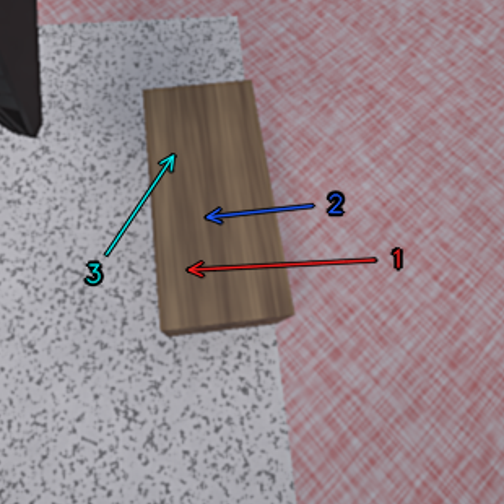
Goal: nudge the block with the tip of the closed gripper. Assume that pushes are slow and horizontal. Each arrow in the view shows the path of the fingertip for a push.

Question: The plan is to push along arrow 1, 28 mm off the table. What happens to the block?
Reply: It slides, and turns clockwise by about 40° (seen from above).
